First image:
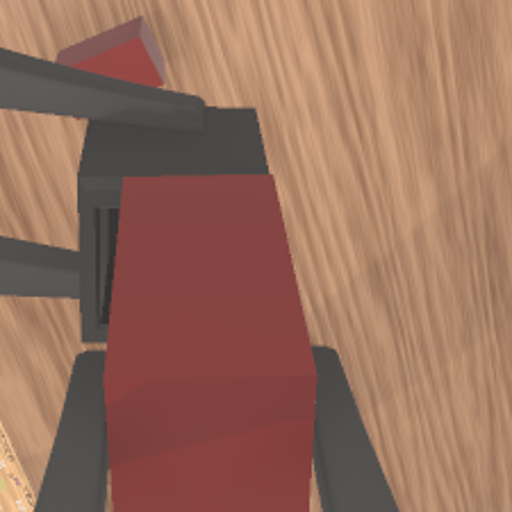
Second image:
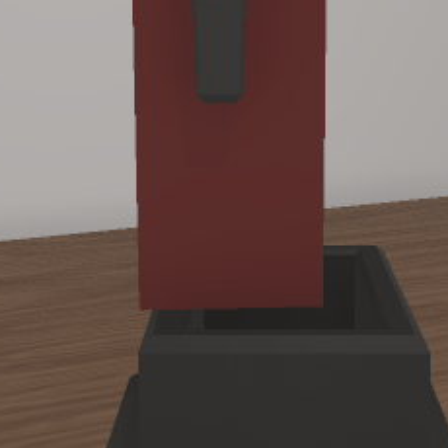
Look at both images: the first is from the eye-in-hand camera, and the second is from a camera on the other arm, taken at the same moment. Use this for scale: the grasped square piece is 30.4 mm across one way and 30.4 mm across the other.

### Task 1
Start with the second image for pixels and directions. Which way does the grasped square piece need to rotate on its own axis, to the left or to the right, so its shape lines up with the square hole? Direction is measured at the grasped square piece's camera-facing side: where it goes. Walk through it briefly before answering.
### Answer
Across its tip, its midline runs from [149, 271] to [311, 268]
Matched to the square hole, that would run from [150, 270] to [312, 270]
So it's rolled about 3° to the right
Answer: Left
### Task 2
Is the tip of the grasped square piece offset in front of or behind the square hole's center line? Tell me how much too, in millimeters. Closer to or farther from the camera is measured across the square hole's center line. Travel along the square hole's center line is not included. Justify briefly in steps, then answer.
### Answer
The second image: tip at [231, 270], square hole at [281, 283]
The first image: tip at [198, 237], square hole at [171, 272]
Let g be the gap along the axis, d the offset away from the second image's camera, and s the offset to the right in the second image
s ≈ -9.3 mm
In the second image it looks 2.3 mm out along the axis: 0.91 g + 0.41 d + 0.02 s = 2.3
In the first image it looks 5.7 mm across the axis (right is positive): 1.0 d - 0.02 s = 5.7
Solving: g = 0.2 mm, d = 5.5 mm
Answer: Behind, 5.5 mm
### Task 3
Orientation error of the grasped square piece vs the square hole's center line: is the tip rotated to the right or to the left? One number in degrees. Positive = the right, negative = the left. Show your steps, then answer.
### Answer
Tip at [231, 270]
30 mm back along its center line: [230, 112]
If it were straight, that would be at [230, 112]
The difference has a component of 0.0 px to the left
At about 5.48 px/mm, that's 0.0 / 5.48 = 0.0 mm
Its back end leans asin(0.0 / 30) = 0° that way
Answer: 0
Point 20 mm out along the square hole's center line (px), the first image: [172, 341]
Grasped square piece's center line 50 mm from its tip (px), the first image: [210, 442]
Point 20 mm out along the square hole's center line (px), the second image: [282, 175]
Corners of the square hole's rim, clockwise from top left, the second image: [203, 250], [355, 250], [382, 326], [187, 326]
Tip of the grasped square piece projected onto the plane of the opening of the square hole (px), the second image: [231, 271]
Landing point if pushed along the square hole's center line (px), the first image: [198, 236]
